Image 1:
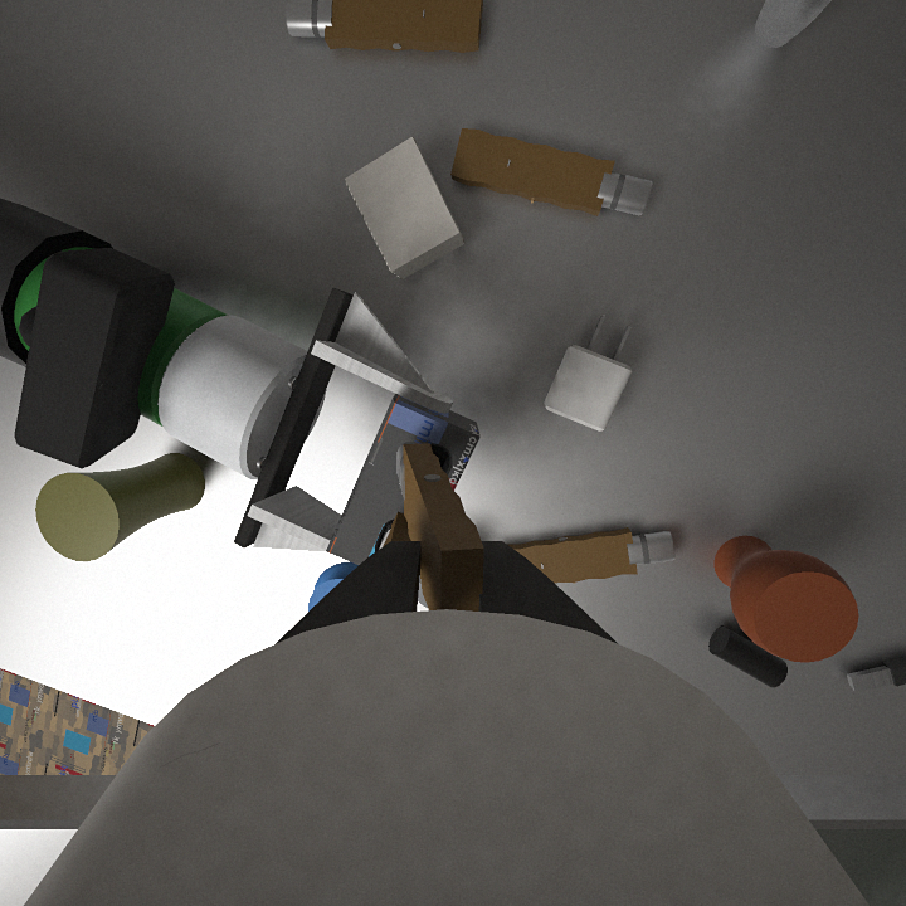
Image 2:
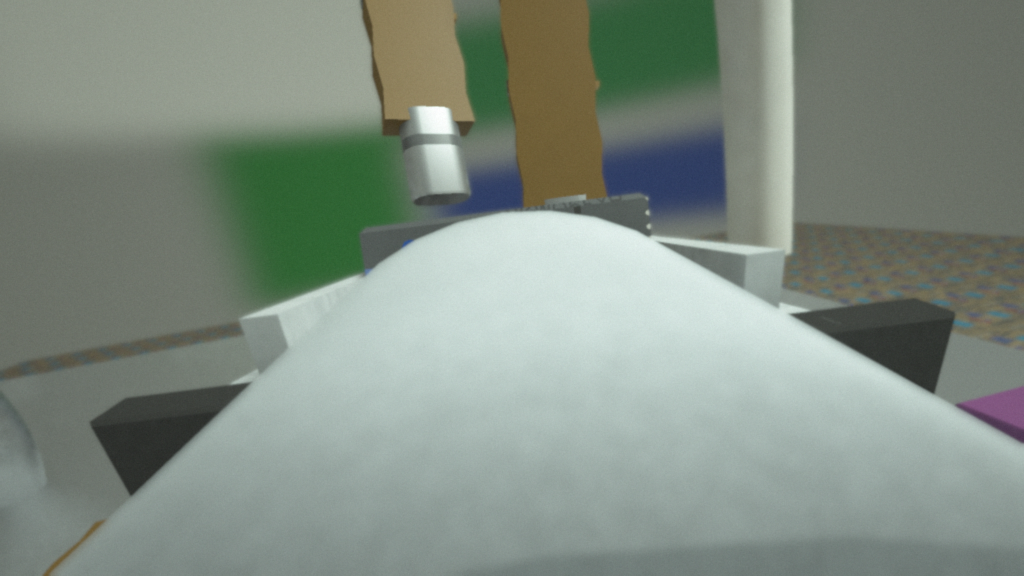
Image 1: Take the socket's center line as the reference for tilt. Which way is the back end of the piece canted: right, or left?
It's canted right.
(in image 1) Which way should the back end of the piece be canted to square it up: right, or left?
It should be canted left.
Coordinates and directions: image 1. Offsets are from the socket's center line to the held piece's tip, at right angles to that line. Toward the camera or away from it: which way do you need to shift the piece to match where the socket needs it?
Away
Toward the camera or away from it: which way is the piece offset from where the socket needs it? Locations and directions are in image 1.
Toward
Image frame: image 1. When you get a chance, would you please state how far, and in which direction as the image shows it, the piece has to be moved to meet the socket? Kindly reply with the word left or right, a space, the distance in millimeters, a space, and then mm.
right 6.9 mm
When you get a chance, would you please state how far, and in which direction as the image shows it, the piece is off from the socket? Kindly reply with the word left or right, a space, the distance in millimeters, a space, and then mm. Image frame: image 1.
left 6.9 mm
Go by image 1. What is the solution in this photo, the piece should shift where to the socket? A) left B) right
B
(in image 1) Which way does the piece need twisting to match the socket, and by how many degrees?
Clockwise, 24°
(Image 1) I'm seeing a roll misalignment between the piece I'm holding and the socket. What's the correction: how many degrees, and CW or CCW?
24° CW
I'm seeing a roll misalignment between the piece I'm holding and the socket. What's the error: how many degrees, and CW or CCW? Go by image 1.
24° CCW
